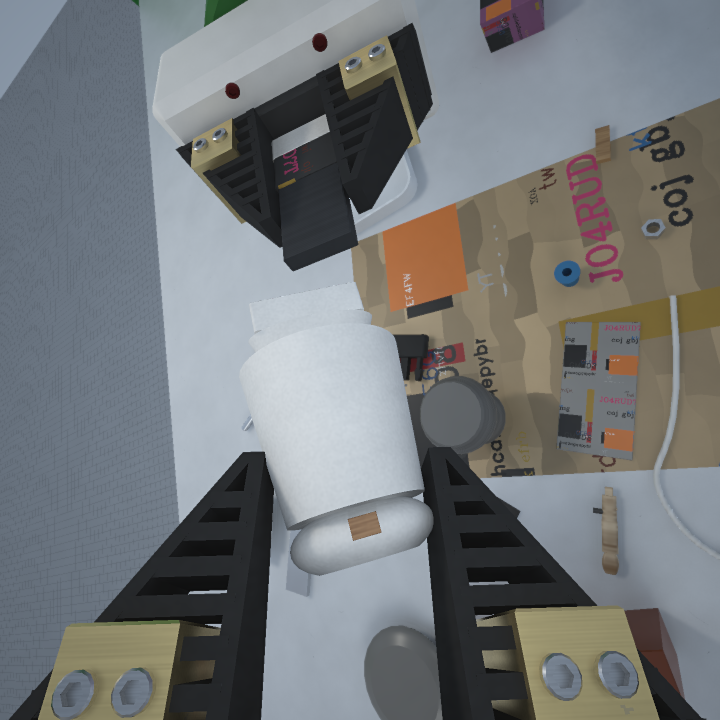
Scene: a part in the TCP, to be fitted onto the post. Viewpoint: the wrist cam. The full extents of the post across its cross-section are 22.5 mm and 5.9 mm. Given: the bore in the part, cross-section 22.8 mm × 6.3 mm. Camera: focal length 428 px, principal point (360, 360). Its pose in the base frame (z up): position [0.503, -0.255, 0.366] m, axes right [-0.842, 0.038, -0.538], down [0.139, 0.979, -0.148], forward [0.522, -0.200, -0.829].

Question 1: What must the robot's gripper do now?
Swing the part's tail end 7° left and 5° toward the camera, pivoting on its leading end. Twist it 23° counterclockwise, as seen from its tail end. Move the part 6.0 mm right and 6.3 mm away from the camera. Then push it straight on.

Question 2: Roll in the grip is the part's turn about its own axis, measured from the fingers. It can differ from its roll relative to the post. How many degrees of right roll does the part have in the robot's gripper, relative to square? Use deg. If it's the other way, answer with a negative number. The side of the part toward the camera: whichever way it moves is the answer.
1

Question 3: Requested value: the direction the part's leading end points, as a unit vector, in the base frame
[0.30, -0.95, -0.06]

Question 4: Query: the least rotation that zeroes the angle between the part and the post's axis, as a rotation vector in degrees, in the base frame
[8, 3, -3]

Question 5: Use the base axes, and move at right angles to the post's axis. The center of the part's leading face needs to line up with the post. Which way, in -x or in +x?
-x

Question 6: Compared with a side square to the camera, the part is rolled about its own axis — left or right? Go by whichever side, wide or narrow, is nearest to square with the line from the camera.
Right

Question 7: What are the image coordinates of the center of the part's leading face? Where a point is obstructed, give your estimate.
(304, 302)

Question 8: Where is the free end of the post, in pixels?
(320, 252)

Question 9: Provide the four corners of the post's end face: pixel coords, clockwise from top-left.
(282, 260), (351, 231), (359, 244), (292, 271)

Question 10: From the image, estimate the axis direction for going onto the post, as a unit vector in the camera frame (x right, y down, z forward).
[-0.14, -0.86, 0.49]

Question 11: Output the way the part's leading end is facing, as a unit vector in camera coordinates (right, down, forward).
[-0.26, -0.88, 0.40]

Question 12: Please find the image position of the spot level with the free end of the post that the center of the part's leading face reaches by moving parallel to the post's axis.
(298, 238)

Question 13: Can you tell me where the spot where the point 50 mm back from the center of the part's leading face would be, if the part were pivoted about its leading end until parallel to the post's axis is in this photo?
(324, 500)
